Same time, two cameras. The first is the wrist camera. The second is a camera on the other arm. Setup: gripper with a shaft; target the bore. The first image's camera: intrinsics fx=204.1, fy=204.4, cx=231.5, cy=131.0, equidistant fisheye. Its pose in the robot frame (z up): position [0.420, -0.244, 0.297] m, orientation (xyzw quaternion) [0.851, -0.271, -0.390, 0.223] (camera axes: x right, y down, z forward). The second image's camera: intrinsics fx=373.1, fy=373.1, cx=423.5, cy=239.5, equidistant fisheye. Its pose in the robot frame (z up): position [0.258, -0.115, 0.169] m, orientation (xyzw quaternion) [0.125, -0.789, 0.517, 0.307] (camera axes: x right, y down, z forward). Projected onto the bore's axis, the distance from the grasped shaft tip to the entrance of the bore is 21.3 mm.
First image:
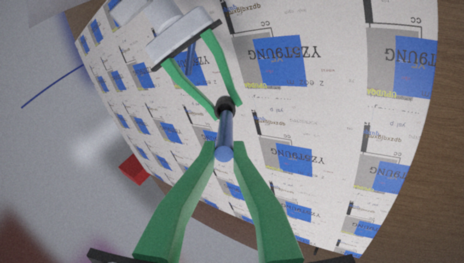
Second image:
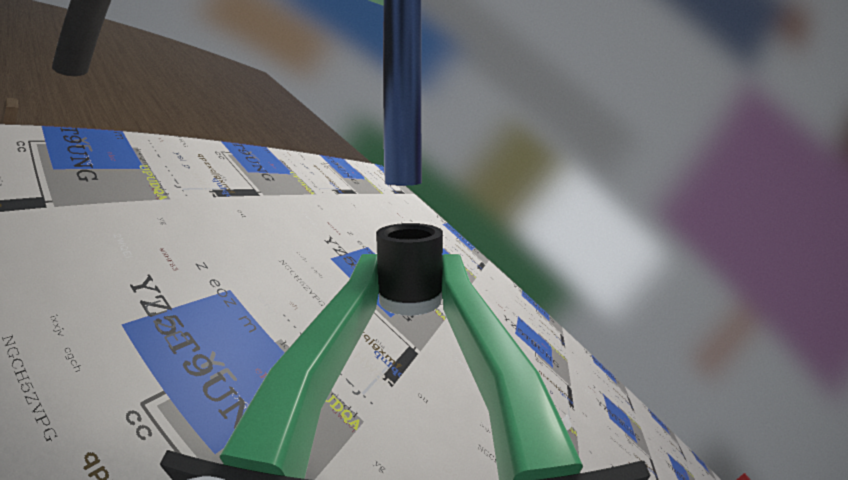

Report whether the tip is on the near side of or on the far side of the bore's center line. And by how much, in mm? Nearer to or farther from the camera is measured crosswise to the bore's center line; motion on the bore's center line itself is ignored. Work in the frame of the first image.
0 mm

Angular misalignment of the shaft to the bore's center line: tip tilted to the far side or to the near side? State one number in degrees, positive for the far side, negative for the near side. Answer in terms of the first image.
-1

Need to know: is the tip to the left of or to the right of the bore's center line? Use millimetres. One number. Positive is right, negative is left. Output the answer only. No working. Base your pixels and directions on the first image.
3

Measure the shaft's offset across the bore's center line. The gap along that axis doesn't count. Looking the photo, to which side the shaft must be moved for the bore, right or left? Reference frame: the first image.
Left
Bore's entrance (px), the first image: (224, 111)
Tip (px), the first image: (226, 116)
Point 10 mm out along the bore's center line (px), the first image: (224, 113)
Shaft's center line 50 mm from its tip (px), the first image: (225, 133)
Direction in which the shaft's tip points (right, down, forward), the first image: [0.00, -0.41, 0.91]
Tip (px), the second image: (403, 183)
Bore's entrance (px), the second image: (409, 231)
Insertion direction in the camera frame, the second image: [0.00, 0.95, 0.31]
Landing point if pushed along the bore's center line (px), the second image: (403, 230)
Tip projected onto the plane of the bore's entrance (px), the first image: (227, 111)
